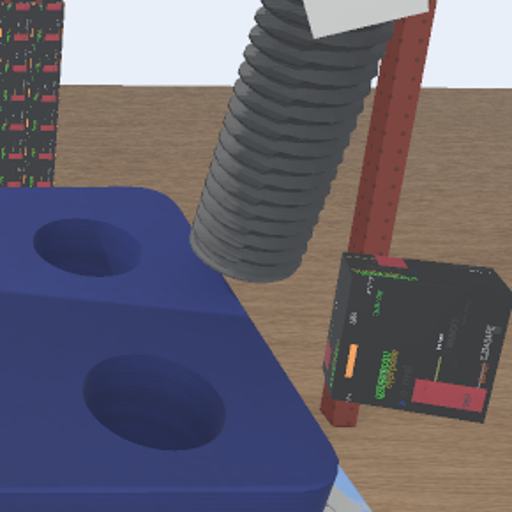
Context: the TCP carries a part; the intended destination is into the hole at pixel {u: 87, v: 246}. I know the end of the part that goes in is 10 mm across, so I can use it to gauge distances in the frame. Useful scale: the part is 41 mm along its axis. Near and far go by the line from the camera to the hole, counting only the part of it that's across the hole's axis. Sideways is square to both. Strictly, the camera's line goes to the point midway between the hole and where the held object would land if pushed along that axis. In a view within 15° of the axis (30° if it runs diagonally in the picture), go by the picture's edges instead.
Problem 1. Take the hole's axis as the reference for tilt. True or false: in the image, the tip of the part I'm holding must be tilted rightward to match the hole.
True

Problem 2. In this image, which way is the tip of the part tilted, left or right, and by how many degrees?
Left, 3.2 degrees

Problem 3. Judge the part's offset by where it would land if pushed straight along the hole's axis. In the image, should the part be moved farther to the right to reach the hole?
No

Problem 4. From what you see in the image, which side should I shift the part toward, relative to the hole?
The left

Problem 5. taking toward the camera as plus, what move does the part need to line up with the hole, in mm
-1 mm

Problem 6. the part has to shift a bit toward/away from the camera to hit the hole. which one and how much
away, 1 mm

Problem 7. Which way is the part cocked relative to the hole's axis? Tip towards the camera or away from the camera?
Away

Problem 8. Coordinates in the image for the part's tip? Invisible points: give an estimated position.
(242, 250)

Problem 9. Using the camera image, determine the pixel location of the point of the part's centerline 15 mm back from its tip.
(291, 111)

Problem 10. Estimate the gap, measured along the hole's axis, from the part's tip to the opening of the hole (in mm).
3

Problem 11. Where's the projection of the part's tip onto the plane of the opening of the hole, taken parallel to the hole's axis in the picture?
(235, 279)
